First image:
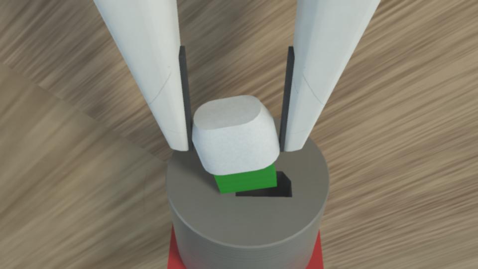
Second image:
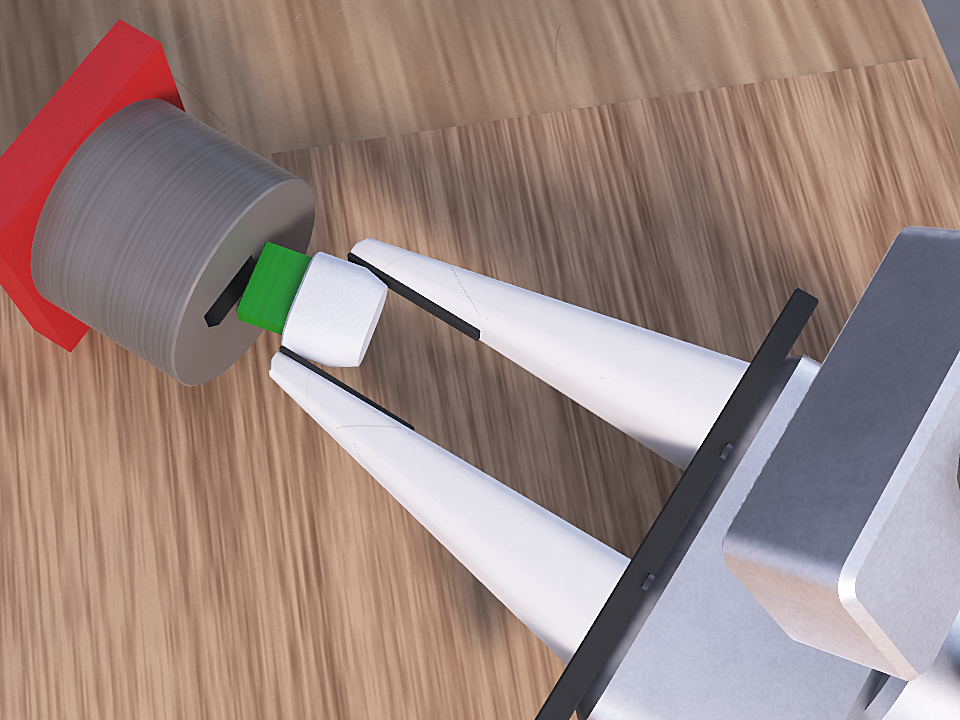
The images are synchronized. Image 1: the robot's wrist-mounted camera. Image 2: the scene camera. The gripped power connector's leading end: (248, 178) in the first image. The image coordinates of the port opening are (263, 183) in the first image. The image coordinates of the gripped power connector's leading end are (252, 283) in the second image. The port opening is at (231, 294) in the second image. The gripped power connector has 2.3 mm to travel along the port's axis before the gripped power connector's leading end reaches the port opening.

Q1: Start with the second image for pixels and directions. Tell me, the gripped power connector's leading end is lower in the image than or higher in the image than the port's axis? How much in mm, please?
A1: 4.6 mm higher
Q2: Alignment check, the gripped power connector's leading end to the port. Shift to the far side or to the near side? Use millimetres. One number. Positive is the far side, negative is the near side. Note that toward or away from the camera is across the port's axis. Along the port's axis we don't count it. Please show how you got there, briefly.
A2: The second image: tip at (252, 283), port at (231, 294)
The first image: tip at (248, 178), port at (263, 183)
Let g be the gap along the axis, d the offset away from the second image's camera, and s the offset downward in the second image
s ≈ -4.6 mm
In the second image it looks 2.7 mm out along the axis: 0.93 g + 0.36 d = 2.7
In the first image it looks 1.2 mm out along the axis: 0.57 g + 0.77 d + 0.29 s = 1.2
Solving: g = 2.3 mm, d = 1.6 mm
So: -1.6
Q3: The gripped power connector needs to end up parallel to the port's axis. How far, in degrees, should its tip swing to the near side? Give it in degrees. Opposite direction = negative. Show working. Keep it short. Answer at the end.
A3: If it were straight, the gripped power connector would be seen about 69° from end-on
It's seen about 79° from end-on
Its tail end leans 79 - 69 = 10° to the far side, so its tip points to the near side
So: -10
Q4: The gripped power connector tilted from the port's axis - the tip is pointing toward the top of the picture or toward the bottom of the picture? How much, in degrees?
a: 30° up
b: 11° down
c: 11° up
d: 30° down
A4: b
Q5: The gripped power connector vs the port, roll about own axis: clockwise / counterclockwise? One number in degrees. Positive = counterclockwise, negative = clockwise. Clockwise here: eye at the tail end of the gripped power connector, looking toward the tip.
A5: 1
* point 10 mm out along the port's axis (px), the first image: (264, 165)
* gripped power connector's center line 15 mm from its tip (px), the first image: (238, 147)
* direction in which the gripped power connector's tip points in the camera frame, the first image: [0.23, 0.71, 0.67]
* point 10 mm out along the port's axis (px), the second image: (266, 315)
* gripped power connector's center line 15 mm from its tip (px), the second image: (312, 304)
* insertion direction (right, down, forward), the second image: [-0.84, -0.50, 0.20]
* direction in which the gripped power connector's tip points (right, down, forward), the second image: [-0.94, -0.33, 0.03]
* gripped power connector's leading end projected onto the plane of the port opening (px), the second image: (244, 278)
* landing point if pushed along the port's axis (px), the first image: (248, 182)
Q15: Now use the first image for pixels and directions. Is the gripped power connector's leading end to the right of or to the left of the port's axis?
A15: left
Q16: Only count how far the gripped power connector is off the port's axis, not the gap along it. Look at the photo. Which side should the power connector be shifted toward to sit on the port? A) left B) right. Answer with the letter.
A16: B
